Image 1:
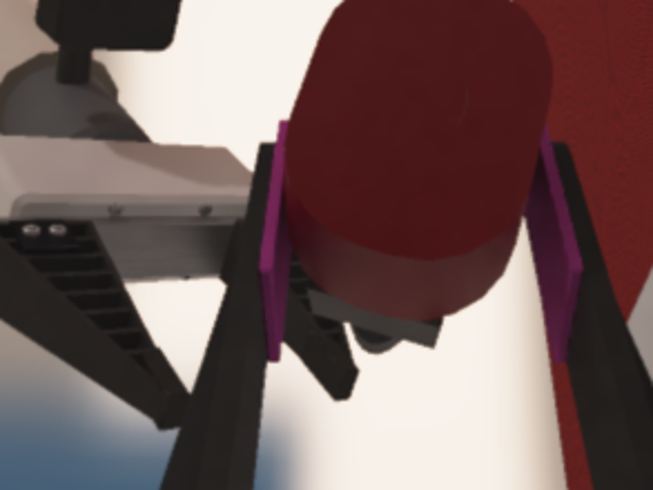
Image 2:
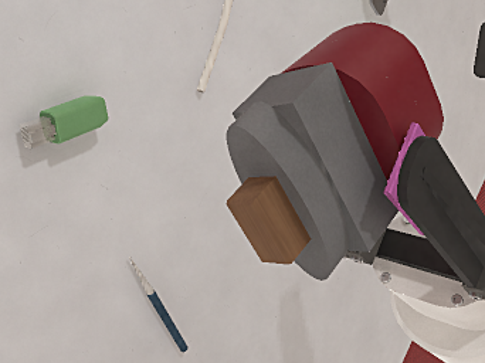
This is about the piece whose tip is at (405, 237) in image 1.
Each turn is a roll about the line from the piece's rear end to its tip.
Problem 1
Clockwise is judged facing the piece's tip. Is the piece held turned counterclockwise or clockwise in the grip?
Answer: counterclockwise
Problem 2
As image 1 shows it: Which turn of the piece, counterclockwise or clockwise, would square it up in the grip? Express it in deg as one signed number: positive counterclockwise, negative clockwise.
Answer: 16
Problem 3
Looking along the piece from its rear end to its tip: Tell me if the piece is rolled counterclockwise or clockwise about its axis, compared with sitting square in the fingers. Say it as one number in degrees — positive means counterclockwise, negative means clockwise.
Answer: -16
